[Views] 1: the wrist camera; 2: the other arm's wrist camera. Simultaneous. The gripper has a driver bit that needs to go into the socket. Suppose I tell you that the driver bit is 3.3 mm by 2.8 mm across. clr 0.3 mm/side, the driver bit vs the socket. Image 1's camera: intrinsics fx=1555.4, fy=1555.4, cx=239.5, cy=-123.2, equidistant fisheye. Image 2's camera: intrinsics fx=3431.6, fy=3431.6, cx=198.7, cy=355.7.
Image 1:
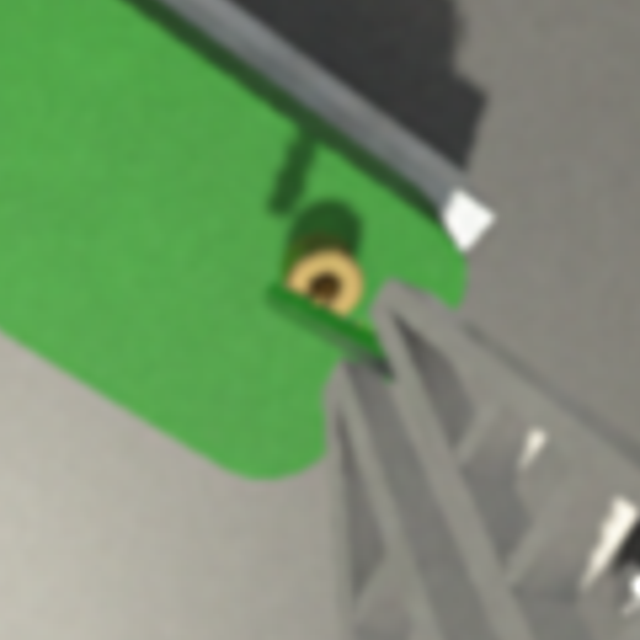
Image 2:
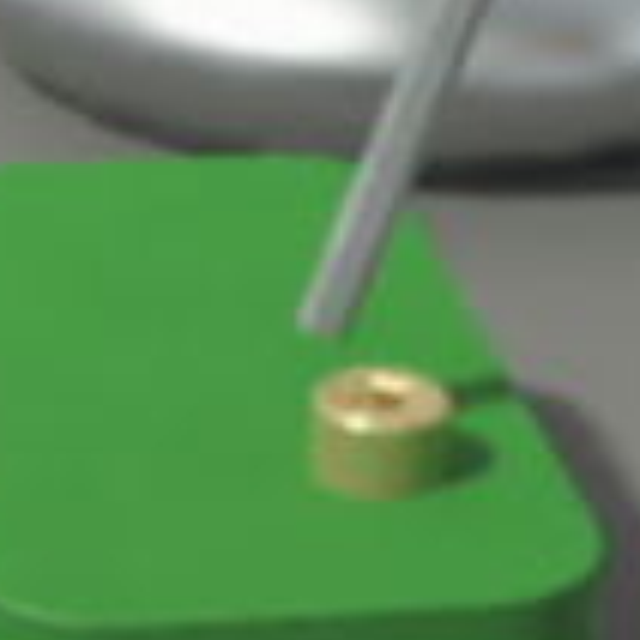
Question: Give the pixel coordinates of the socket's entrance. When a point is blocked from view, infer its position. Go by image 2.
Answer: [382, 394]

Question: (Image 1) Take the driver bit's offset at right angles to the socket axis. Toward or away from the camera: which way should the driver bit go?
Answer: Away from the camera

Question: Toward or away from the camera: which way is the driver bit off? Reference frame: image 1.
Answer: Toward the camera

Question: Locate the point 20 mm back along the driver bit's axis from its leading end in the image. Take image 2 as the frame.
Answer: [448, 27]

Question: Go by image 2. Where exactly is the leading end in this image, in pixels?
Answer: [321, 331]

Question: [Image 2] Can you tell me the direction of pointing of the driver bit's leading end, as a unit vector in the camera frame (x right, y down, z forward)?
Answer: [-0.35, 0.87, 0.33]

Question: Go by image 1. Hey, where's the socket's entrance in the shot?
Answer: [325, 288]

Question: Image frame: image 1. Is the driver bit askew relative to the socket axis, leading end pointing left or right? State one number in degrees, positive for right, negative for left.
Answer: -15

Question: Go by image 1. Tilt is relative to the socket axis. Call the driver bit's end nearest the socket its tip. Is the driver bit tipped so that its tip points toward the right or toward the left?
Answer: Its tip points toward the left.

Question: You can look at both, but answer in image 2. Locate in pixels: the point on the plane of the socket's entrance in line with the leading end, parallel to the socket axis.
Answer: [320, 363]

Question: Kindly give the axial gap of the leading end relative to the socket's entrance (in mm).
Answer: 2 mm

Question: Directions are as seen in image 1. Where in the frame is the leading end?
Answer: [276, 295]

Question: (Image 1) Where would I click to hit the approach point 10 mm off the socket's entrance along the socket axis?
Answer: [343, 336]

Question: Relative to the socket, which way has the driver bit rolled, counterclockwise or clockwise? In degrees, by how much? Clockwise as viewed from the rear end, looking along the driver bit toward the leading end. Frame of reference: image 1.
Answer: Unclear from this view: somewhere between 2° counterclockwise and 47° counterclockwise. I'd look again from closer, or from another side.

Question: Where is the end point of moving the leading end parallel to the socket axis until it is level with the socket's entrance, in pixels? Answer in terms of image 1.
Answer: [273, 285]

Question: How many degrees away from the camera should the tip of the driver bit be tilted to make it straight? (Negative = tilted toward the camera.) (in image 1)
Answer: -12°

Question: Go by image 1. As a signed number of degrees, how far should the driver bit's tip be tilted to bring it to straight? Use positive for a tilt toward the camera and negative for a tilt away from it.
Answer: +12°

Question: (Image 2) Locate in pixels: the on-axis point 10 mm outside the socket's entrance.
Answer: [391, 238]

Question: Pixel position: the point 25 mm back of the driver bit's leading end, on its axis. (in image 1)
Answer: [374, 350]
